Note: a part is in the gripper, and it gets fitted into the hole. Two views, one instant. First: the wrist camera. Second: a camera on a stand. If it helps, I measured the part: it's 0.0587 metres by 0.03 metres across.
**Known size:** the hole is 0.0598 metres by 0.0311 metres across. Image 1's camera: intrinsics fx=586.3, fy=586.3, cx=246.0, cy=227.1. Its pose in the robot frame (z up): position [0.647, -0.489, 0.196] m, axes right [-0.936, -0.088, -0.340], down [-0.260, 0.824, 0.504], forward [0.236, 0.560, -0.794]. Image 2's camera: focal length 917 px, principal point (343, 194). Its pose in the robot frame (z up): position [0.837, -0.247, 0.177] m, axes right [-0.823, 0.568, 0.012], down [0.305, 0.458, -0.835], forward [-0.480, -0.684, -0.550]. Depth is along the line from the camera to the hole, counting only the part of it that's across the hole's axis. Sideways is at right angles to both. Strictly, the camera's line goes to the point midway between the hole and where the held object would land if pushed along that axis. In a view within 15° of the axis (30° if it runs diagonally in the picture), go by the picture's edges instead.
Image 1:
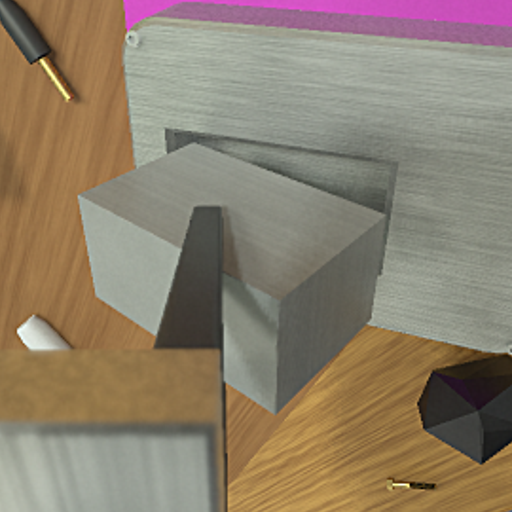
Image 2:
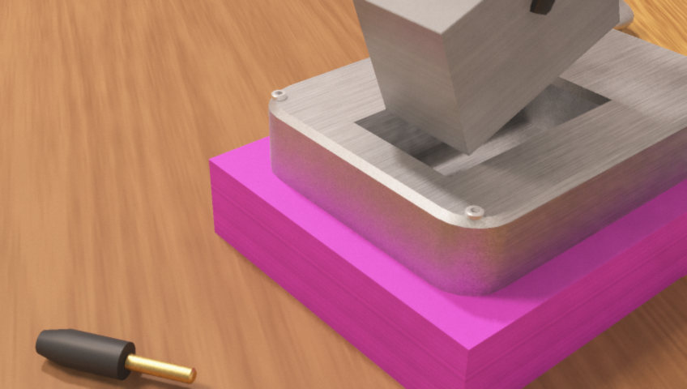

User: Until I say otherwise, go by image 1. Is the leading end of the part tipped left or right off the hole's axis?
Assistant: right
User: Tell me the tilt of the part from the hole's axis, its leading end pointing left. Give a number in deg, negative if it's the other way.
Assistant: -18
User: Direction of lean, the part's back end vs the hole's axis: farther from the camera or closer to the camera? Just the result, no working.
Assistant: farther
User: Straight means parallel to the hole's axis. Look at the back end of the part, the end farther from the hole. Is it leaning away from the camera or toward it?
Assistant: Away
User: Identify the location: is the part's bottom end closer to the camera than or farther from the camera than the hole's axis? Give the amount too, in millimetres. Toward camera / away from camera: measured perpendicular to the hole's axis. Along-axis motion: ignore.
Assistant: closer, 2.2 mm
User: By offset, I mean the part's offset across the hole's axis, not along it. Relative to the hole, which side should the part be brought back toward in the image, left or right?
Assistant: Left
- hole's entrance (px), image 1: (273, 201)
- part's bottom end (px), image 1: (278, 225)
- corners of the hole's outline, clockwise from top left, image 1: (171, 135), (389, 167), (375, 269), (178, 229)
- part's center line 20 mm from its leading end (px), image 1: (226, 260)
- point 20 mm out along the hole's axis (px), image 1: (248, 239)
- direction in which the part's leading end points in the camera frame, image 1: [0.65, -0.41, 0.64]
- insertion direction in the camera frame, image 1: [0.34, -0.50, 0.79]
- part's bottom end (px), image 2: (503, 66)
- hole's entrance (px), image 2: (485, 110)
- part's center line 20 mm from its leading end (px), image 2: (492, 6)
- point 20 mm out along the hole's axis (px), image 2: (493, 41)
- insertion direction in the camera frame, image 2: [-0.01, 0.84, 0.55]
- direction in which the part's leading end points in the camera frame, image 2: [0.25, 0.66, 0.71]
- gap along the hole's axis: 11.4 mm
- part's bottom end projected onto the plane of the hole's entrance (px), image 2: (498, 105)
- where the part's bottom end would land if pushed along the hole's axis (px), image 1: (290, 205)
